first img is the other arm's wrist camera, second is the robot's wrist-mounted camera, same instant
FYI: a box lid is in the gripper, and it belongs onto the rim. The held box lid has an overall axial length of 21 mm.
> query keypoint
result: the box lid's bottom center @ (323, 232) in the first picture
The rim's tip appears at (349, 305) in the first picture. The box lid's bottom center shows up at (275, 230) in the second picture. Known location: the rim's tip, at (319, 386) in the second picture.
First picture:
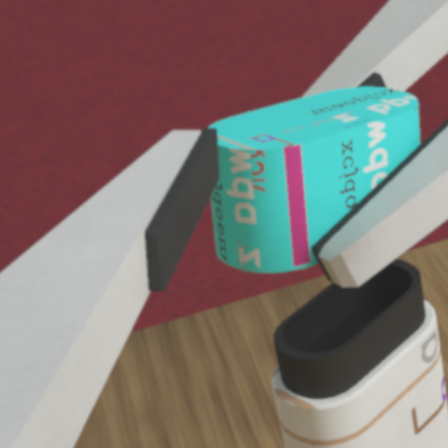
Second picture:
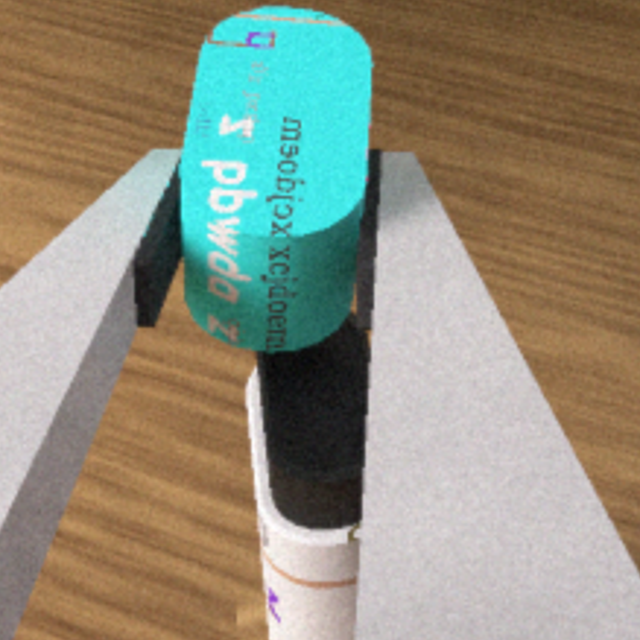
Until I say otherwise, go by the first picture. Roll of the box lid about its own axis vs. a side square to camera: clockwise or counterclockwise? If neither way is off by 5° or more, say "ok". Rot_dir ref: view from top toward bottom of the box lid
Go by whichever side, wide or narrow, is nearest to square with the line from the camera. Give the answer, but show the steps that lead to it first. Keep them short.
Across its bottom, its midline runs from (228, 266) to (407, 201)
Square to the camera, that would run from (210, 241) to (433, 222)
So it's rolled about 36° counterclockwise
Answer: Counterclockwise

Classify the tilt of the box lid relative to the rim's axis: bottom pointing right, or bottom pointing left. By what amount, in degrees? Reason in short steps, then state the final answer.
Bottom at (323, 232)
20 mm back along its center line: (314, 120)
If it were straight, that would be at (305, 129)
The difference has a component of 10.7 px right
At about 6.1 px/mm, that's 10.7 / 6.1 = 1.8 mm
Its top leans asin(1.8 / 20) = 5° that way, so its bottom points left
Answer: 5° left

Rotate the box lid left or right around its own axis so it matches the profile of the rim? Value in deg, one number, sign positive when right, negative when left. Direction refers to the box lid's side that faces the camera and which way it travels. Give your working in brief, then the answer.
Across its bottom, its midline runs from (228, 266) to (407, 201)
Matched to the rim, that would run from (241, 271) to (394, 197)
So it's rolled about 10° left
Answer: 10

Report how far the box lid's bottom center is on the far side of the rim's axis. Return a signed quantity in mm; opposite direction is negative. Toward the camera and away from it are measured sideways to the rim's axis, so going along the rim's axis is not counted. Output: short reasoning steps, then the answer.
The first picture: bottom at (323, 232), rim at (349, 305)
The second picture: bottom at (275, 230), rim at (319, 386)
Let g be the gap along the axis, d the offset away from the first picture's camera, and s the offset to the right in the first picture
s ≈ -2.3 mm
In the first picture it looks 13.1 mm out along the axis: 0.81 g + 0.58 d = 13.1
In the second picture it looks 19.8 mm out along the axis: 0.71 g - 0.45 d - 0.55 s = 19.8
Solving: g = 21.4 mm, d = -7.4 mm
Answer: -7.4

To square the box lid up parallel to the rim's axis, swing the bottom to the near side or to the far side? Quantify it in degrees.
10° to the far side

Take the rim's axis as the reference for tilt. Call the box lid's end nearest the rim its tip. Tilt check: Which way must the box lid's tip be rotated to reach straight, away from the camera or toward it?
The tip must be rotated 10° away from the camera.

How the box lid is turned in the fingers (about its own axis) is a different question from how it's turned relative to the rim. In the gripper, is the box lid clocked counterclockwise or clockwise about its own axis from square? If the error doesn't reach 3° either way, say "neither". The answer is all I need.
neither

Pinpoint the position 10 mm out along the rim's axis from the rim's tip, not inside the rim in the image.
(341, 260)

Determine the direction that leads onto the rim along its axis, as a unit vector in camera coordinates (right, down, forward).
[0.10, 0.88, 0.47]

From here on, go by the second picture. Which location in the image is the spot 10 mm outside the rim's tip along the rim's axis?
(316, 330)

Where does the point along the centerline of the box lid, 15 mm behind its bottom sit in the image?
(279, 147)

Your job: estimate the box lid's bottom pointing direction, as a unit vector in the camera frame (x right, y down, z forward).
[-0.09, 0.71, 0.70]

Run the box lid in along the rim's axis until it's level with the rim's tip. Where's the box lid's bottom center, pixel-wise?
(284, 353)

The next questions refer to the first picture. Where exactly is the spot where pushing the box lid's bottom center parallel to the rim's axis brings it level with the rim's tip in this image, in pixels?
(340, 332)
